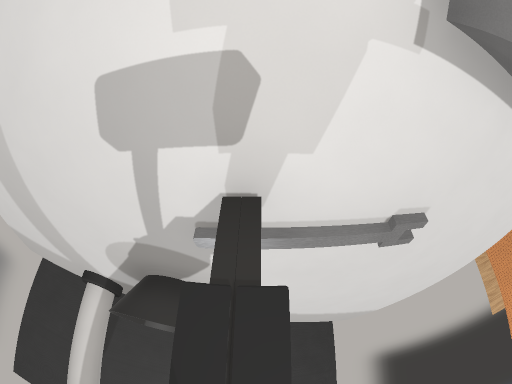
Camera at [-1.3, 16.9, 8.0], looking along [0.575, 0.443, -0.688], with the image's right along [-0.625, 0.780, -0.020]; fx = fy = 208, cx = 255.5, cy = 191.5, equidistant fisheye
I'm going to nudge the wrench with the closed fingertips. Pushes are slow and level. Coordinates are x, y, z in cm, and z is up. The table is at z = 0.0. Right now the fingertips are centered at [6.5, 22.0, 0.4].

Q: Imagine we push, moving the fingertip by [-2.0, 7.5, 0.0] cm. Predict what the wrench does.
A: It slides along with almost no turn.

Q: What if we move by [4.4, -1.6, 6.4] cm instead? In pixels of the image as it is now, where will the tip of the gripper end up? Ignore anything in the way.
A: [168, 320]
